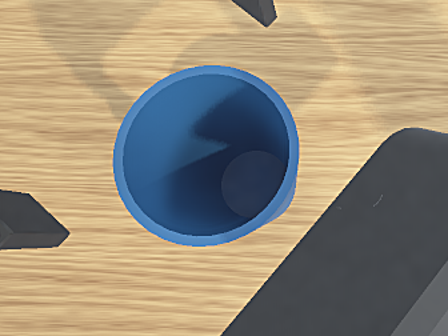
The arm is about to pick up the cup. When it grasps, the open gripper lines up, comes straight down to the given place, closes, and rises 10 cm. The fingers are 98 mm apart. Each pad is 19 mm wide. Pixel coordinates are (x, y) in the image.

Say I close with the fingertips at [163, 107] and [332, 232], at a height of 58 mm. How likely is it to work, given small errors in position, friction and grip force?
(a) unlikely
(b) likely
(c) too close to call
b
